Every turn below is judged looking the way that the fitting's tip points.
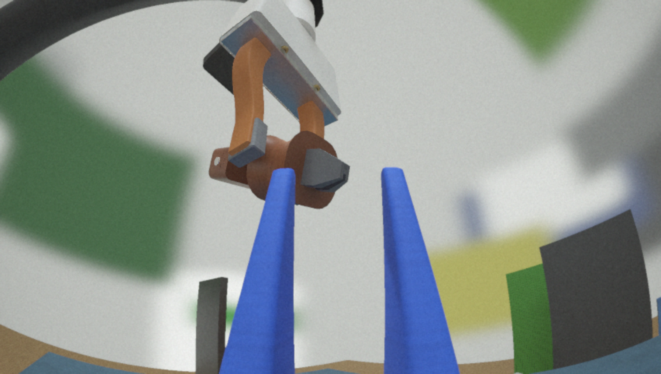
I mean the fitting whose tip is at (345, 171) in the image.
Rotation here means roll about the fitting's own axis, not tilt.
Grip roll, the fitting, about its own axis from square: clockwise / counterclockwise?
clockwise

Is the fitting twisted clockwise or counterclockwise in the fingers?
clockwise
